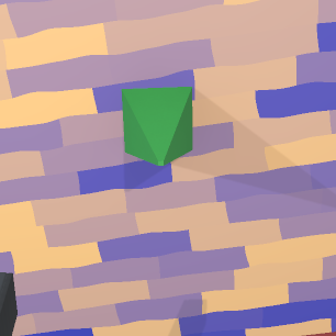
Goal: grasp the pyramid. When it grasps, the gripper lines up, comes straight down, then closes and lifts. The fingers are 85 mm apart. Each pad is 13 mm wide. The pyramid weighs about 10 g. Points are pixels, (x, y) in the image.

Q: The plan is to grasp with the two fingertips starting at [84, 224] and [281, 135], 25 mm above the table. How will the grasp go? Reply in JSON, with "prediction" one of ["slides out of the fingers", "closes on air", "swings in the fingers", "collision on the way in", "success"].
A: {"prediction": "closes on air"}
